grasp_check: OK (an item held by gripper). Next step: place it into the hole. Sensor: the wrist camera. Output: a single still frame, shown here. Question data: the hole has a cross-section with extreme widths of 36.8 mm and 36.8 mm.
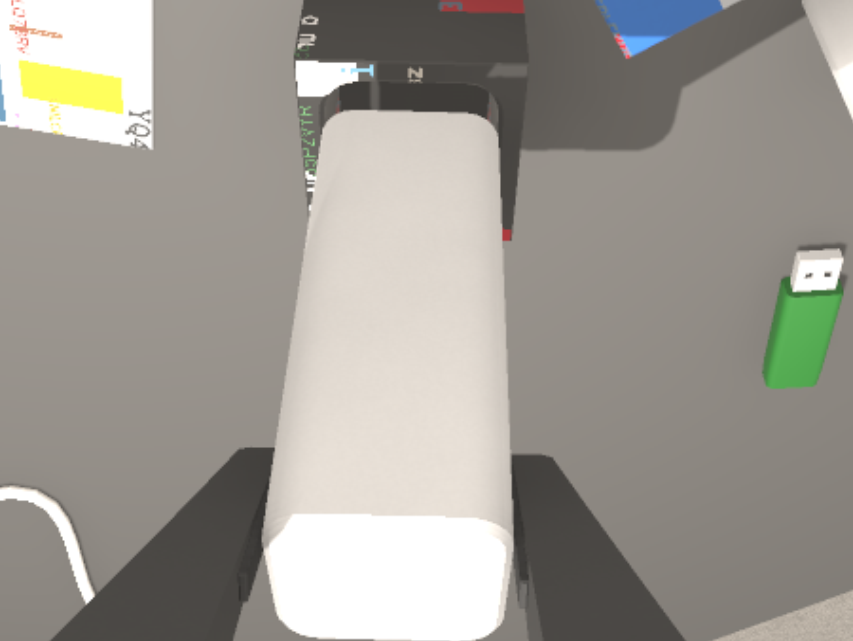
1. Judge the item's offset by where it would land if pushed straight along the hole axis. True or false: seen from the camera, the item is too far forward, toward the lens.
False
